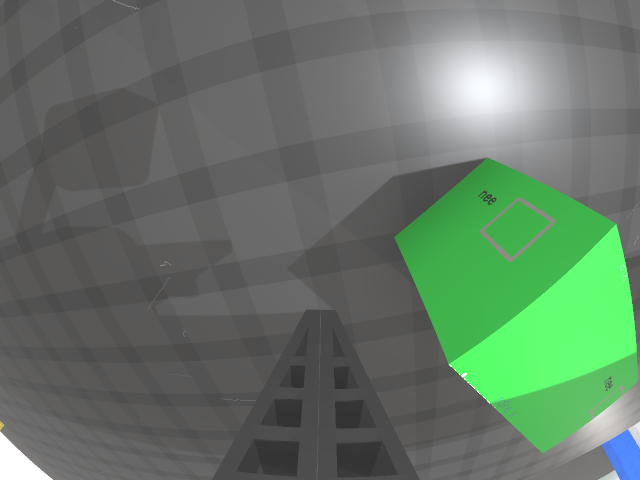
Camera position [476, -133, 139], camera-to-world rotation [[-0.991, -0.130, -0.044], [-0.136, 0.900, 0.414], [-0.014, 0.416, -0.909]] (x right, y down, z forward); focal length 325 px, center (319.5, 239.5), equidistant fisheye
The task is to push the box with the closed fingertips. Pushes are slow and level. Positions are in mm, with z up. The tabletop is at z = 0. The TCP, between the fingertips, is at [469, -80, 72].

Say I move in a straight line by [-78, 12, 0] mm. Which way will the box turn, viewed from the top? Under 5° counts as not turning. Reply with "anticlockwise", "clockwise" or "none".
none
